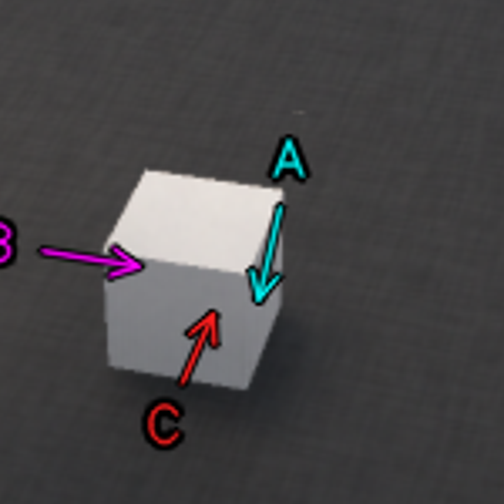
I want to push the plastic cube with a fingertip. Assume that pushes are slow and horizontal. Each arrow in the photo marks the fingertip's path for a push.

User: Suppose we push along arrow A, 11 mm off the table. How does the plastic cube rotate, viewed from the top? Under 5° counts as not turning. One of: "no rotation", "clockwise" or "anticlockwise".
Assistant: clockwise
